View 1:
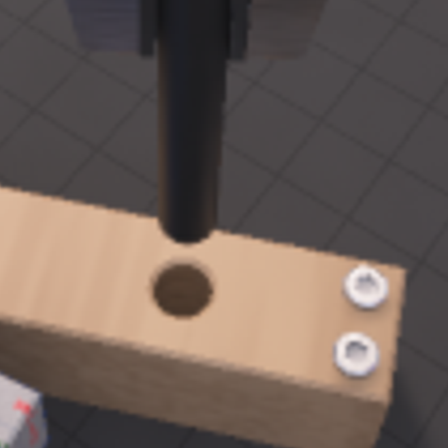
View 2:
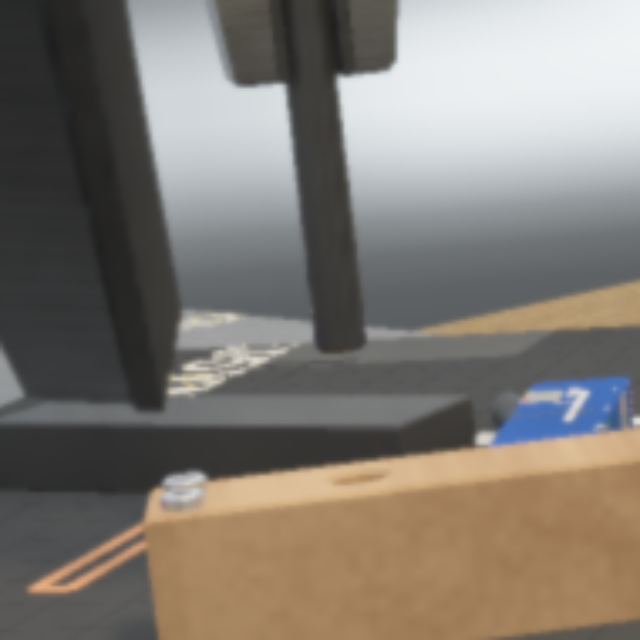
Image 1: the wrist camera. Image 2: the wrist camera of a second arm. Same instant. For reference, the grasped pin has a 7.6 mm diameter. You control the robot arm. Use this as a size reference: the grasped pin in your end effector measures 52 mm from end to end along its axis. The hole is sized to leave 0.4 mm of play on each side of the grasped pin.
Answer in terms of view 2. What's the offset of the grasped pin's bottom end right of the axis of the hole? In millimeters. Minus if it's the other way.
-0.2

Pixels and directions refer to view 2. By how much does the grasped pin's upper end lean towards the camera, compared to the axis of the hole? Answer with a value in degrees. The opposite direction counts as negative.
0

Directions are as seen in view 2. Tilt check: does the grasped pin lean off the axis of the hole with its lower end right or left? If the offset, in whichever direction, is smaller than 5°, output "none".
none
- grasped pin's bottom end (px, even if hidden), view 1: (187, 222)
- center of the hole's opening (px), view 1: (183, 288)
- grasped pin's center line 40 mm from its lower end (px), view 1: (193, 31)
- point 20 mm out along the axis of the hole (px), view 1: (186, 216)
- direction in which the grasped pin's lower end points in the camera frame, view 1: [-0.02, 0.62, 0.79]
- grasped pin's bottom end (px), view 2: (341, 349)
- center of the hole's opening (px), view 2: (358, 476)
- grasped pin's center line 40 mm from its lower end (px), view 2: (310, 72)
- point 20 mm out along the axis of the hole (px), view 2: (342, 341)
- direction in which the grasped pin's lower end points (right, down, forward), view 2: [0.09, 0.98, 0.18]
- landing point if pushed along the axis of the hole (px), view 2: (356, 476)
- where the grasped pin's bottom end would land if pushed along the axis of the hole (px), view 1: (184, 289)
